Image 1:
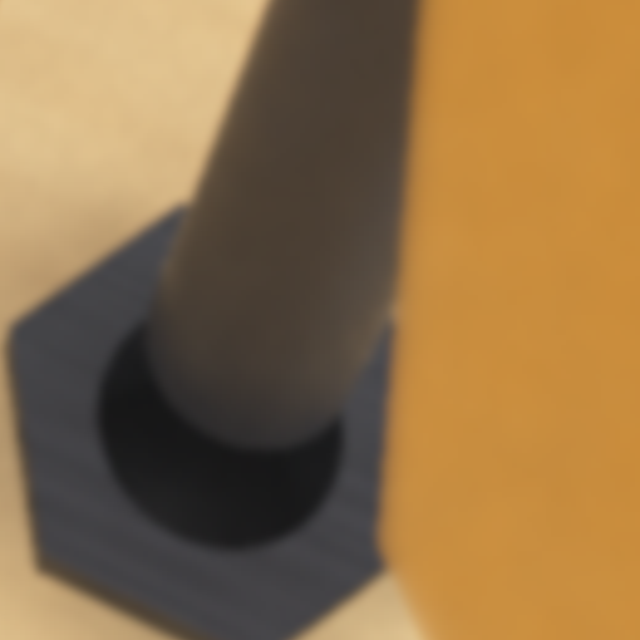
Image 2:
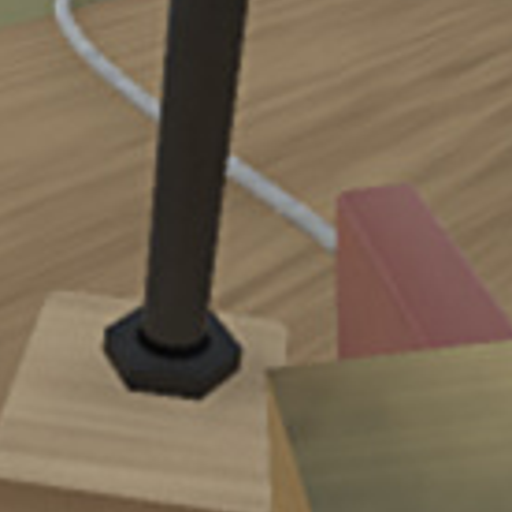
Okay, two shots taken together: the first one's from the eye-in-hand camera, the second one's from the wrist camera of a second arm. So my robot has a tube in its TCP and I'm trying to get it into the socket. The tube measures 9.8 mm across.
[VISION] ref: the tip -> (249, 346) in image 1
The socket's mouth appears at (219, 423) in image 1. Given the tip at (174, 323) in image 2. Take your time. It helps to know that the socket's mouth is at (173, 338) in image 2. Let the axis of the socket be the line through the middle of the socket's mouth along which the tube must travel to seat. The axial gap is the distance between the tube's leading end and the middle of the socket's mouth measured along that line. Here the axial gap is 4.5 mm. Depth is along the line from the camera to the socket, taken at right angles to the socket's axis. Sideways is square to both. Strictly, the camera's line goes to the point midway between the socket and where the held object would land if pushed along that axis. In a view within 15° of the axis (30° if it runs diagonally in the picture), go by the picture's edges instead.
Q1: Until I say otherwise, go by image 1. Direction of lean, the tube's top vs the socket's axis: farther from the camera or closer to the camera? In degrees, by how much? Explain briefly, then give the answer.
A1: If it were straight, the tube would be seen about 16° from end-on
It's seen about 23° from end-on
Its top leans 23 - 16 = 7° farther from the camera, so its tip points closer to the camera
Answer: 7° farther
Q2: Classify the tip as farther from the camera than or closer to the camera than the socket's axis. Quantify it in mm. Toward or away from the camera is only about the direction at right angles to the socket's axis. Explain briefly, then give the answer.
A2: Image 1: tip at (249, 346), socket at (219, 423)
Image 2: tip at (174, 323), socket at (173, 338)
Let g be the gap along the axis, d the offset away from image 1's camera, and s the offset to the right in image 1
s ≈ -0.4 mm
In image 1 it looks 3.8 mm out along the axis: 0.26 g + 0.97 d = 3.8
In image 2 it looks 2.1 mm out along the axis: 0.83 g - 0.55 d + 0.09 s = 2.1
Solving: g = 4.4 mm, d = 2.7 mm
Answer: 2.7 mm farther
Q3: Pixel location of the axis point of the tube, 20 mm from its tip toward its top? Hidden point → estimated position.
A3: (327, 175)
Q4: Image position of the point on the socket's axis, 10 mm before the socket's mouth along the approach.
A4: (246, 372)
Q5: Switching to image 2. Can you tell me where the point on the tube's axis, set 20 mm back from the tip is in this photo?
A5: (186, 214)
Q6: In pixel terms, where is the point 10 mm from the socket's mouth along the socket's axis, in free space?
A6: (179, 282)
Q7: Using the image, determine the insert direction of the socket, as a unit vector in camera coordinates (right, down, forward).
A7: [-0.09, 0.85, 0.52]
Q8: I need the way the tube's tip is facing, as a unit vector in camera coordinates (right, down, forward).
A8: [-0.07, 0.78, 0.62]
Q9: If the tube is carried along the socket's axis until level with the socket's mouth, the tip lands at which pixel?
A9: (171, 348)
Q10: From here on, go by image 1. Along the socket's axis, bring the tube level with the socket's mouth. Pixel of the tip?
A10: (237, 369)
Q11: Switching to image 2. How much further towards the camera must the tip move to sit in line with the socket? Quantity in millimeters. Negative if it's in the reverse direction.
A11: -2.8
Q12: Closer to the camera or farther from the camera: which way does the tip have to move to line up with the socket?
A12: Farther
